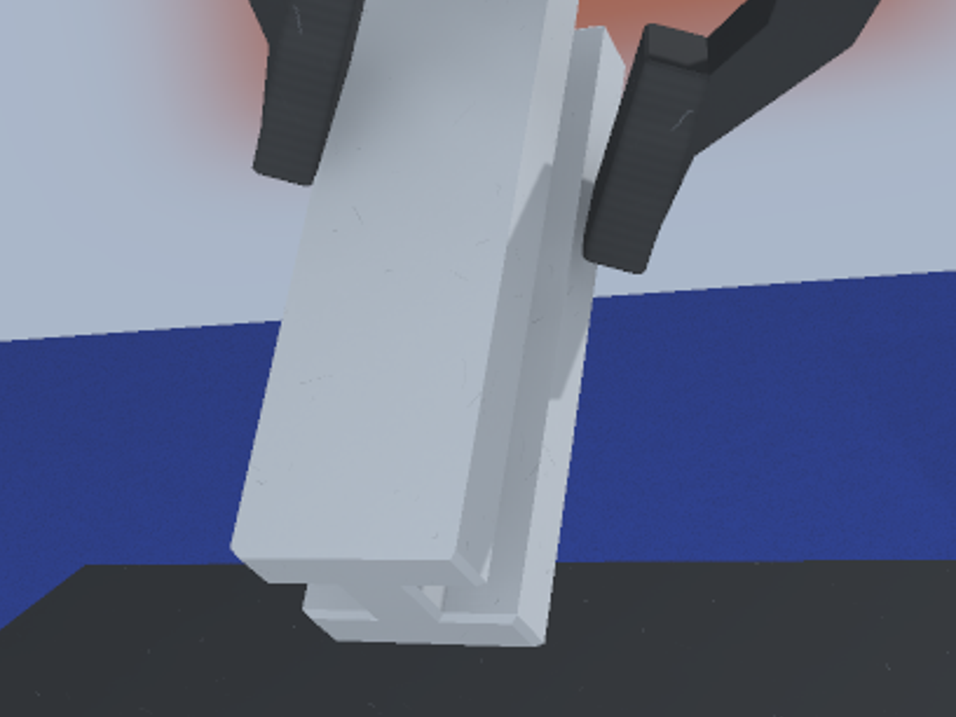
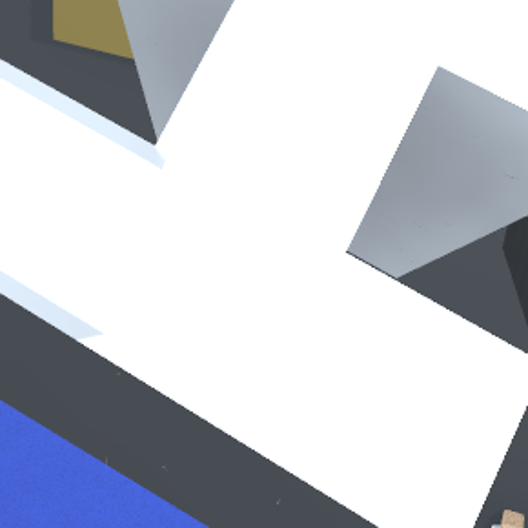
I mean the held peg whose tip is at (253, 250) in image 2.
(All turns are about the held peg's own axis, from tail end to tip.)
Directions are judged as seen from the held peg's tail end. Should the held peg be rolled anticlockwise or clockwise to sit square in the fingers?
Anticlockwise
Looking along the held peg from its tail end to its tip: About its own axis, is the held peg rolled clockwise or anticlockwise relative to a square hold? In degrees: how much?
Clockwise, 31 degrees
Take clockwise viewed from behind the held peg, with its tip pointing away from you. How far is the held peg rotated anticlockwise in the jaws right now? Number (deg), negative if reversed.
-31
